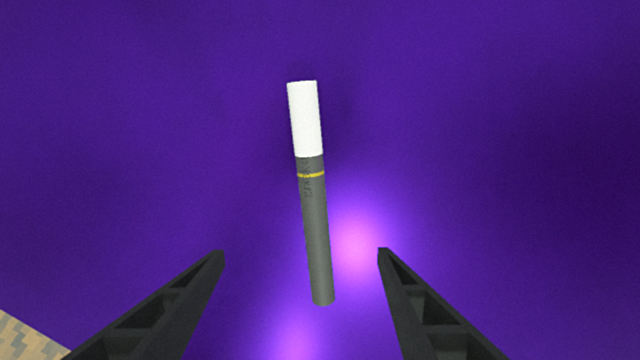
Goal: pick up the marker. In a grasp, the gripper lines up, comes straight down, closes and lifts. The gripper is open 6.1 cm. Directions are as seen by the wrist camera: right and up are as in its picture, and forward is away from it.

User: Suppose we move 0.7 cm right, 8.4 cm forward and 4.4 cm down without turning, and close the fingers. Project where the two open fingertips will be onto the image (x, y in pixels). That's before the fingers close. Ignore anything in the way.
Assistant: [274, 290] and [363, 289]

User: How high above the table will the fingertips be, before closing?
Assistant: 0.5 cm

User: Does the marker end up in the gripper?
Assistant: Yes

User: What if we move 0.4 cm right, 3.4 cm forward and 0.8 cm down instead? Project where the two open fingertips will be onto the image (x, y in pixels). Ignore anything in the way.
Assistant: [252, 256] and [371, 254]

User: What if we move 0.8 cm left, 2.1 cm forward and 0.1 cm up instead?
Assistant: [222, 244] and [352, 242]
